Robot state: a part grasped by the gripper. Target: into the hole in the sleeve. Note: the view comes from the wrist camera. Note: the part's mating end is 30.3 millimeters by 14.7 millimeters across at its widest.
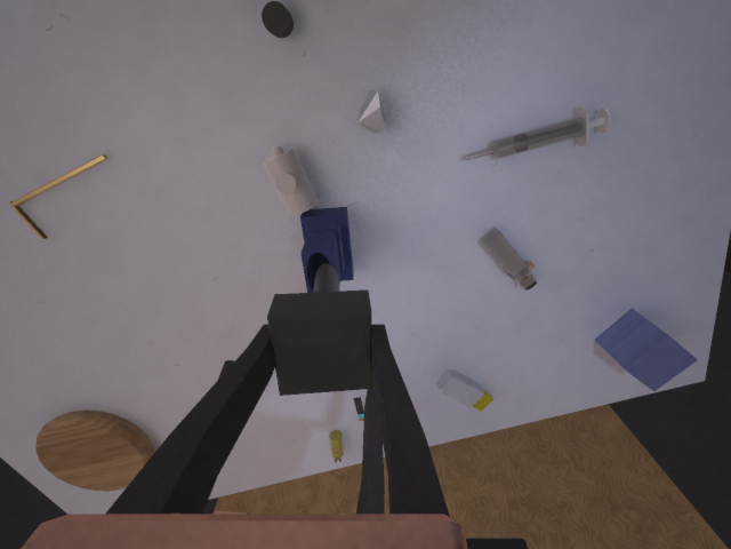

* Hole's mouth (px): [320, 275]
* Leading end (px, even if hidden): [327, 285]
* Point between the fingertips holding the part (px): [325, 339]
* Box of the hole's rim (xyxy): [306, 252, 333, 297]
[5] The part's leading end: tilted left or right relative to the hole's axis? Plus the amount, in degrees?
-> 3 degrees left
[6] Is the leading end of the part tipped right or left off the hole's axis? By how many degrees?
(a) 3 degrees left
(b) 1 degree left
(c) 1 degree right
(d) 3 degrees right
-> a
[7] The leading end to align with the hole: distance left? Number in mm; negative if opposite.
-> 5
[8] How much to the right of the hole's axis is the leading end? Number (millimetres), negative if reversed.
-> 5
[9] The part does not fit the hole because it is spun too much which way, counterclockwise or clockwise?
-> clockwise
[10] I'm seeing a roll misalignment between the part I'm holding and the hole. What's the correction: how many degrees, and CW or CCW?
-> 4° CCW
